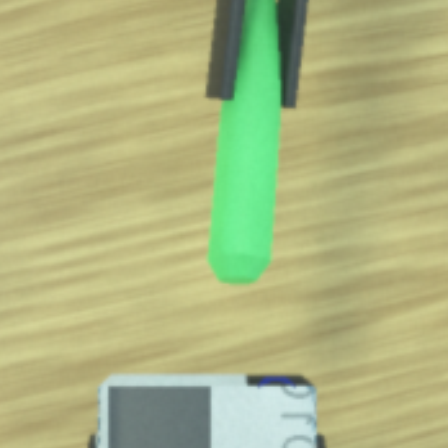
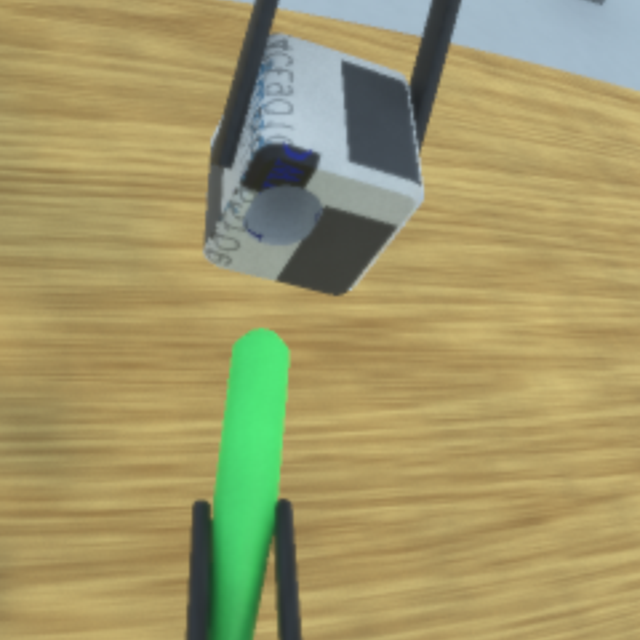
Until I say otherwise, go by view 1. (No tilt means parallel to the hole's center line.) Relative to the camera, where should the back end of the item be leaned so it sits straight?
Away from the camera

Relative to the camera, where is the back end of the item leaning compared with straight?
Toward the camera

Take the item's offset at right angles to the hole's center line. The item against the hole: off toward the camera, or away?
away

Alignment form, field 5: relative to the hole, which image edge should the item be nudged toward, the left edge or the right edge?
Right edge

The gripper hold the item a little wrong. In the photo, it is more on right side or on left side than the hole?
Left side

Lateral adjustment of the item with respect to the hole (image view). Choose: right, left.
Right

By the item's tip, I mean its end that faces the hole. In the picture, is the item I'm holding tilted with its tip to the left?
Yes

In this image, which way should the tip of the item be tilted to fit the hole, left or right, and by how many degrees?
Right, 5 degrees
